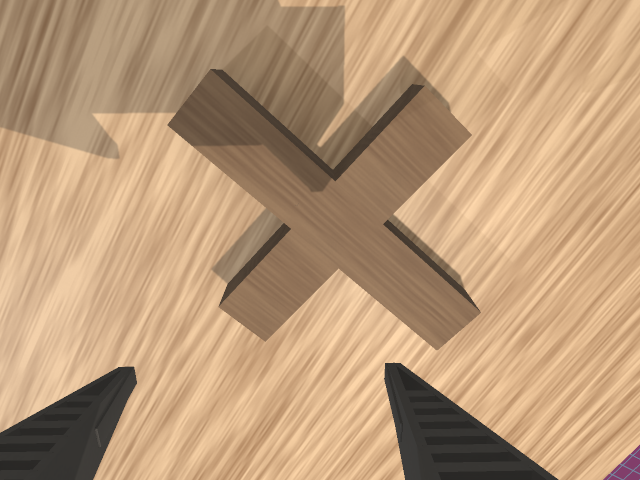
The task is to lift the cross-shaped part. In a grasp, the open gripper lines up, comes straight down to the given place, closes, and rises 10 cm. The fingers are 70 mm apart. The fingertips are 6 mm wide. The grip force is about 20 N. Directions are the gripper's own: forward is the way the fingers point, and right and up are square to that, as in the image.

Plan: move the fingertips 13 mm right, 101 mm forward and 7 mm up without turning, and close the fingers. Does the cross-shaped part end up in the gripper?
No.
